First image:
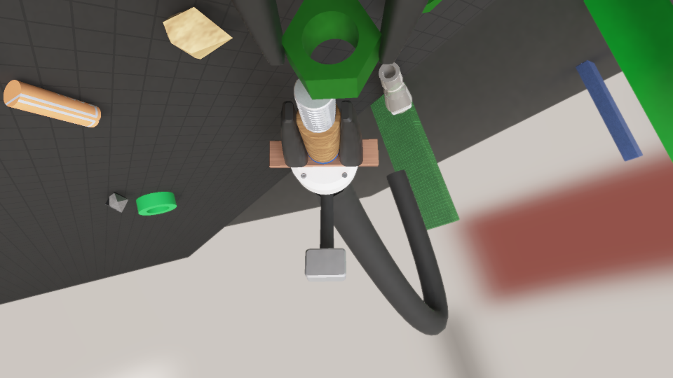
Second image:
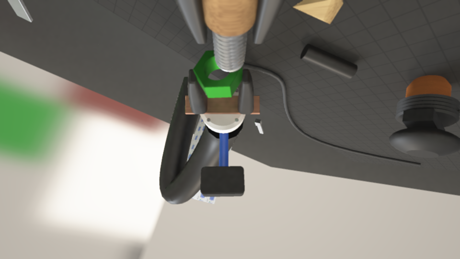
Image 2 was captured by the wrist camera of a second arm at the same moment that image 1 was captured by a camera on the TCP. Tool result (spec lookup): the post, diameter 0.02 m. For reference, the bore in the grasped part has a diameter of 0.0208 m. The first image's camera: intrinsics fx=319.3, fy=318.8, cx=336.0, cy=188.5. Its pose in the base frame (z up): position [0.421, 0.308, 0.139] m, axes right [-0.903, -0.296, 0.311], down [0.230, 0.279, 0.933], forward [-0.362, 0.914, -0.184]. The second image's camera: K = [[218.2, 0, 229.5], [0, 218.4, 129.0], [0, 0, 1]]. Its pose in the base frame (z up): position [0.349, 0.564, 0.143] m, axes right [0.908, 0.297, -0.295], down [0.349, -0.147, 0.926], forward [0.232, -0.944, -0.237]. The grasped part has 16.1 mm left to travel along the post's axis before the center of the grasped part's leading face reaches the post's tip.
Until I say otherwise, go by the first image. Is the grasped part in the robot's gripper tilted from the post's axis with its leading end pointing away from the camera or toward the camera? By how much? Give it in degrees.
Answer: 0.6° toward

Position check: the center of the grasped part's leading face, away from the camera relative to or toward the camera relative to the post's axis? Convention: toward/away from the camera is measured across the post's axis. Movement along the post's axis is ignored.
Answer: away

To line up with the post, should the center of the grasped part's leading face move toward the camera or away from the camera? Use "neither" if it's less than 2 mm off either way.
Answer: toward

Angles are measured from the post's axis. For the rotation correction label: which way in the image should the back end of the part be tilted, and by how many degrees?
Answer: Right, 4.6°

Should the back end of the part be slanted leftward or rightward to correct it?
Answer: It should be slanted rightward.
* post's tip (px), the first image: [314, 89]
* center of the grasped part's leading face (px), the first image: [334, 62]
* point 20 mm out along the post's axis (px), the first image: [310, 68]
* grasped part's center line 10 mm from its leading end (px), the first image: [331, 48]
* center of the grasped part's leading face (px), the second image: [217, 67]
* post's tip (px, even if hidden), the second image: [230, 59]
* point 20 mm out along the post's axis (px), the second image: [230, 75]
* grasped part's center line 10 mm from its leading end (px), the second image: [219, 75]
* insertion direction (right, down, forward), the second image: [0.00, -0.31, -0.95]
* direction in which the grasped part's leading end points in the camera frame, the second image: [-0.08, -0.31, -0.95]
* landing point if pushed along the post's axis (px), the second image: [216, 53]
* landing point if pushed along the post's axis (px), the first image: [334, 80]

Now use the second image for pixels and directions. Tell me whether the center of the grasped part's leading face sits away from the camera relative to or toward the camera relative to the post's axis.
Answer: away

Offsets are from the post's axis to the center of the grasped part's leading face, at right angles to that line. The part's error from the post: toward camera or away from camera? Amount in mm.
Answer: Away from camera, 5.0 mm.

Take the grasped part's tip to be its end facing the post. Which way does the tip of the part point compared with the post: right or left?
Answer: Left

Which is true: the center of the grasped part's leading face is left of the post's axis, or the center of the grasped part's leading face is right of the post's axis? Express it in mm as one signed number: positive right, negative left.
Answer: -9.2

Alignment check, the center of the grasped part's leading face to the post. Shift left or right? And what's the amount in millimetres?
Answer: 9.2 mm right
